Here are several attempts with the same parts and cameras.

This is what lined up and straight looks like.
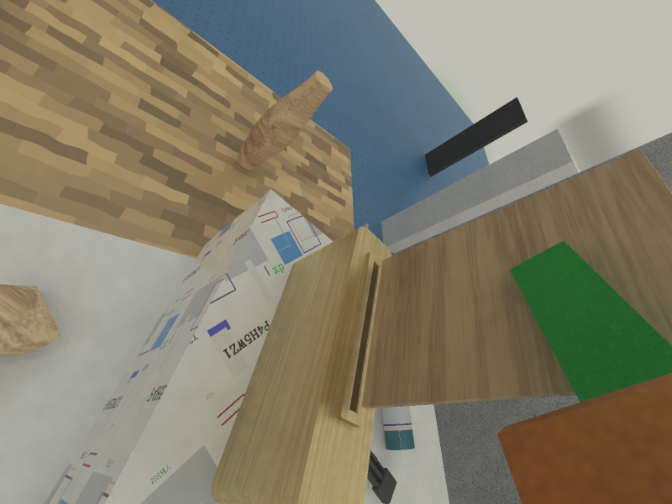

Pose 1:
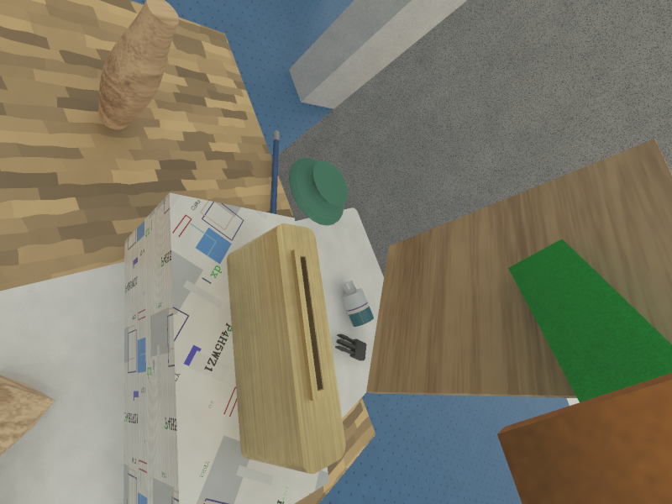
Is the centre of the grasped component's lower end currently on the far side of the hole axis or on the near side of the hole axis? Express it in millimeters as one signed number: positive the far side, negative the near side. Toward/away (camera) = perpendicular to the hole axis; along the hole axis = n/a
0.3
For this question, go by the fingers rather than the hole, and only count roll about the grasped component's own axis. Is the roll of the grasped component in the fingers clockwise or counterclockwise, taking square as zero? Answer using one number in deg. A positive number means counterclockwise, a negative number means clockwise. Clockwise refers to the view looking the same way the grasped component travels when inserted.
5
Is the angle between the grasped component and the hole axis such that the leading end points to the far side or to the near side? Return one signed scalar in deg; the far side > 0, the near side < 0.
5
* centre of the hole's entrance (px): [311, 319]
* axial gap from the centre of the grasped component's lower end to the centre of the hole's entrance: 44.3 mm

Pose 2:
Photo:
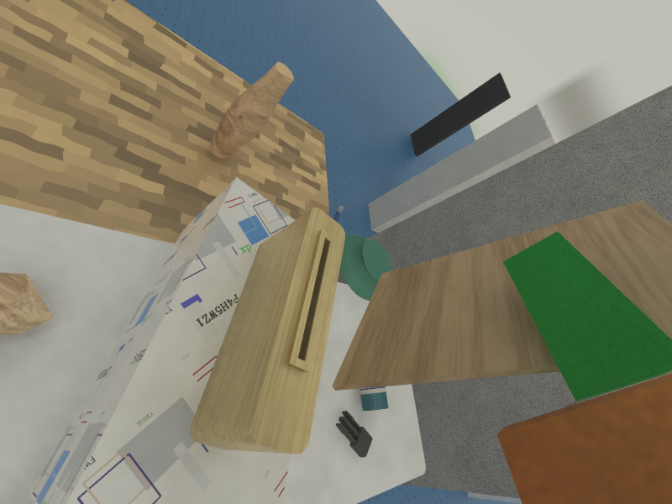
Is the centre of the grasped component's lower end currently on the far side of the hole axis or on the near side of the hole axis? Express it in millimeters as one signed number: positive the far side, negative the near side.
-13.7
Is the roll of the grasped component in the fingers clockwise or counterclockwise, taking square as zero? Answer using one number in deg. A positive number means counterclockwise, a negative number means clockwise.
-20
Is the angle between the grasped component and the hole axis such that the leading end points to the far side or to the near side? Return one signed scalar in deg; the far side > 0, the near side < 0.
-9
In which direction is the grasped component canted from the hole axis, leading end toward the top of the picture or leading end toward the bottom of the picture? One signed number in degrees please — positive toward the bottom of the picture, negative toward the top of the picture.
-5
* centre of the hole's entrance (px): [316, 291]
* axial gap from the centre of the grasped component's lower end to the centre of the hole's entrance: 33.1 mm

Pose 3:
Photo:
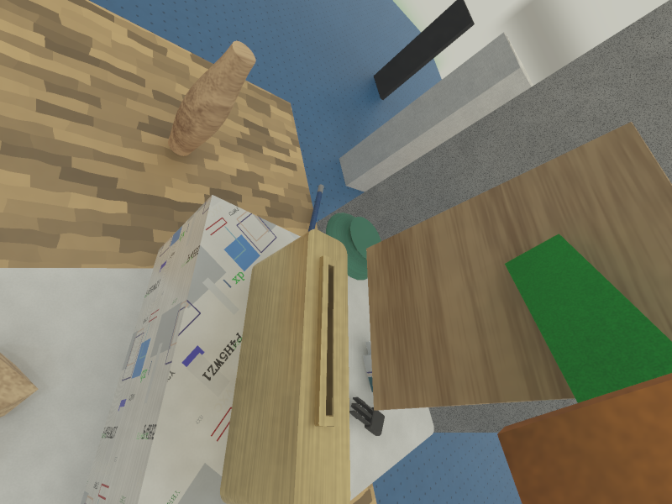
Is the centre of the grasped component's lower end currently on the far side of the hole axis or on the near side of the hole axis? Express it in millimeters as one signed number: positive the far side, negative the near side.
0.1
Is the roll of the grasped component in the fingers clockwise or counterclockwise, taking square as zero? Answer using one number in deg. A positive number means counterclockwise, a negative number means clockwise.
16
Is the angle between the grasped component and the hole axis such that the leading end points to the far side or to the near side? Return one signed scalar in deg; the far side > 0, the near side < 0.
0
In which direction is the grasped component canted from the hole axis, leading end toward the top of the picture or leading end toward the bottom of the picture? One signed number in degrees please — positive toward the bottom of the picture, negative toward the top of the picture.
0
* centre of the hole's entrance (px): [330, 331]
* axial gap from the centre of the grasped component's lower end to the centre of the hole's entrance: 24.4 mm

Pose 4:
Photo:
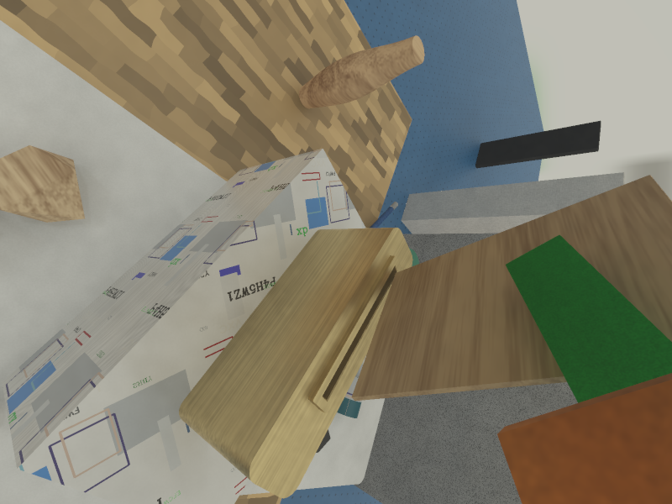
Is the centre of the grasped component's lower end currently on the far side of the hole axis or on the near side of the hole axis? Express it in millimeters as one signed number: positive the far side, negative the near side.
-2.4
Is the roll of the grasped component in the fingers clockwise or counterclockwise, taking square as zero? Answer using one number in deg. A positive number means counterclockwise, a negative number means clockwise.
-14
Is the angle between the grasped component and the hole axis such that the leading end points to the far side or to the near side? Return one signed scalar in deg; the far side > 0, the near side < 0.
7
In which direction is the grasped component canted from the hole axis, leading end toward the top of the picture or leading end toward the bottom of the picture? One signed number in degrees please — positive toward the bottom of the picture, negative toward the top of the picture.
21
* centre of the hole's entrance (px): [365, 325]
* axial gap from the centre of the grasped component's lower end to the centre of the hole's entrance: 8.5 mm

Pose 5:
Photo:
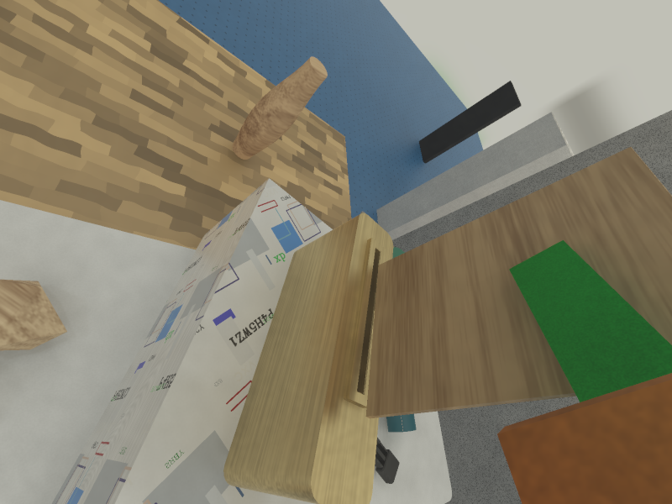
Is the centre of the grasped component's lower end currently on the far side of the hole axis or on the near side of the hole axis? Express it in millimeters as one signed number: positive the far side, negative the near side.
-5.2
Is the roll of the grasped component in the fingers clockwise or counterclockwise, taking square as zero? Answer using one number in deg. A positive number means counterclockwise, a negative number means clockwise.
1
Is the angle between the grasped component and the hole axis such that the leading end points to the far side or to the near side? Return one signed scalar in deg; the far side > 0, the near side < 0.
-2
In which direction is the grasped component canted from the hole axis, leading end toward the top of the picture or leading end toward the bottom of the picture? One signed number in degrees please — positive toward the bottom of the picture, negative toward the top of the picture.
2
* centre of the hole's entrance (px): [370, 310]
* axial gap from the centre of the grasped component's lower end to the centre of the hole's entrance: 2.8 mm

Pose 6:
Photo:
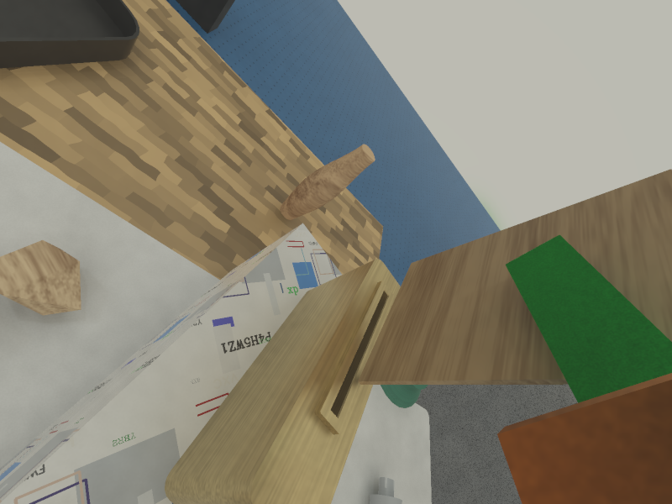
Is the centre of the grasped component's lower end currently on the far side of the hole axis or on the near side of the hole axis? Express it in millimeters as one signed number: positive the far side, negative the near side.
12.4
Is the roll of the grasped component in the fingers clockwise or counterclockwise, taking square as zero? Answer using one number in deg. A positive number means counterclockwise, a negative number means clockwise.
-13
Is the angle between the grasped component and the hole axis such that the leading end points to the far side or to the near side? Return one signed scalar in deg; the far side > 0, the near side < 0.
11
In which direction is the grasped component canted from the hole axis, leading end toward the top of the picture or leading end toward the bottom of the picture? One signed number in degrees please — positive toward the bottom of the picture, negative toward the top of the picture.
-4
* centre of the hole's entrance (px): [365, 341]
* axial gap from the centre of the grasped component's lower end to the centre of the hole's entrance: 7.6 mm

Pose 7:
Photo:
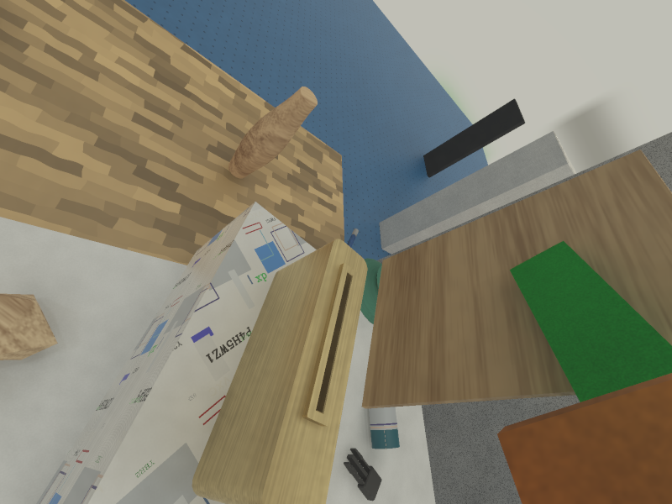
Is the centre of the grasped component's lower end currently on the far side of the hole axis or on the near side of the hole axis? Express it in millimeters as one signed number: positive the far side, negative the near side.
-0.2
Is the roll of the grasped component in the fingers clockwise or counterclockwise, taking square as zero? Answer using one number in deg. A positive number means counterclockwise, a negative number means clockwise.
0
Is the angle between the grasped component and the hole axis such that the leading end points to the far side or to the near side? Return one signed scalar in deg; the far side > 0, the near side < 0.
0
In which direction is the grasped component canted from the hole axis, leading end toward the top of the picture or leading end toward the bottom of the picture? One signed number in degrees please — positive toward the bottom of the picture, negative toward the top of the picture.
0
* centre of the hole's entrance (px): [337, 332]
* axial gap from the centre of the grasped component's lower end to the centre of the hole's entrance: 22.8 mm
